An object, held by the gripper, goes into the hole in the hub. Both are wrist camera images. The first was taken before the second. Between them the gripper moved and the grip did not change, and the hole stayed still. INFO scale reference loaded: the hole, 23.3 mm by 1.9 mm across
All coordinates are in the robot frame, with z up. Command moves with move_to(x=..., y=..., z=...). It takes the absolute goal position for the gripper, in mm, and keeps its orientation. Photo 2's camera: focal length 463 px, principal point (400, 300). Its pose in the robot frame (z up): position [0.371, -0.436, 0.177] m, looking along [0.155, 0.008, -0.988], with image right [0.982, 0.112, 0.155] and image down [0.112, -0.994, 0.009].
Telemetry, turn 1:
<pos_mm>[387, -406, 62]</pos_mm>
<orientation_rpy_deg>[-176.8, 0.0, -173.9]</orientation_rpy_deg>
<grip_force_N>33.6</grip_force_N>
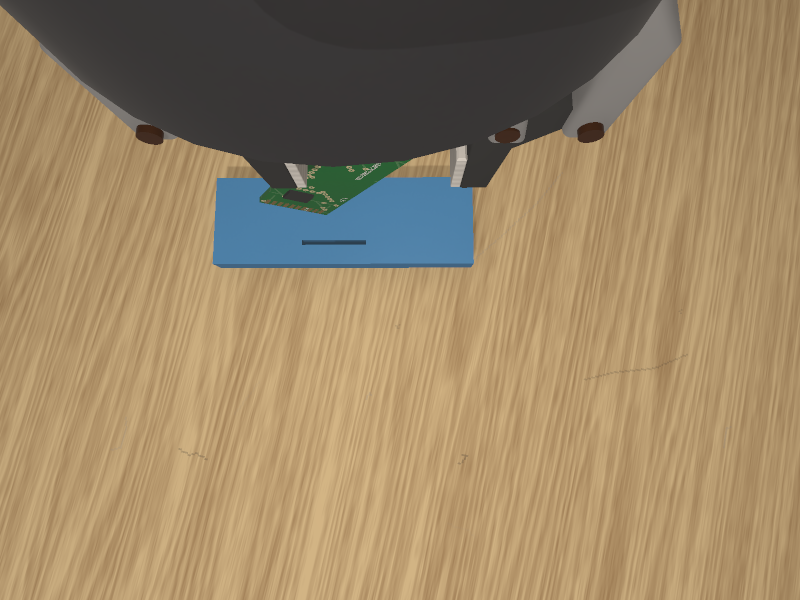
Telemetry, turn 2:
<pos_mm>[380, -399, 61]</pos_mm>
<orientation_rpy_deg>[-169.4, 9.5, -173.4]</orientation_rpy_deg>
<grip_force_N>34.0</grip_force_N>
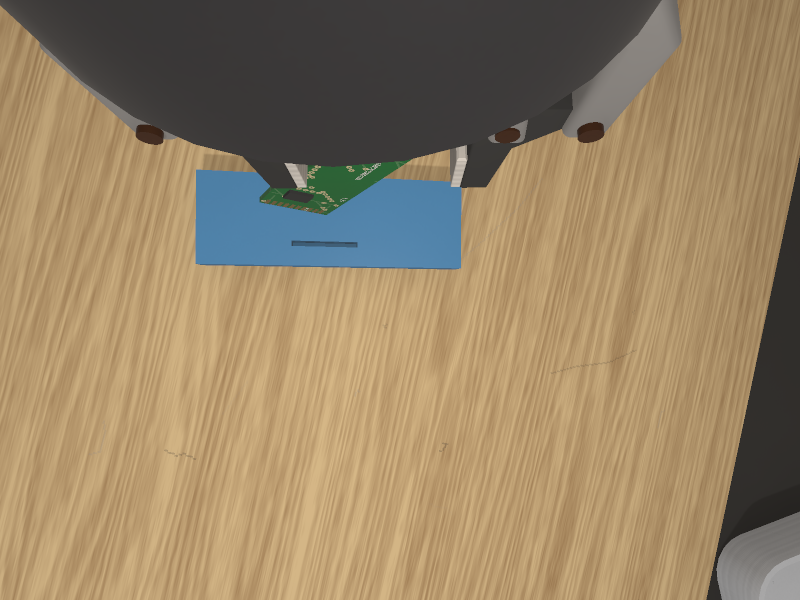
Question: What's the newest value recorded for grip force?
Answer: 34.0 N

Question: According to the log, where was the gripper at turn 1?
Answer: [387, -406, 62]

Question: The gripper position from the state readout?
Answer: [380, -399, 61]
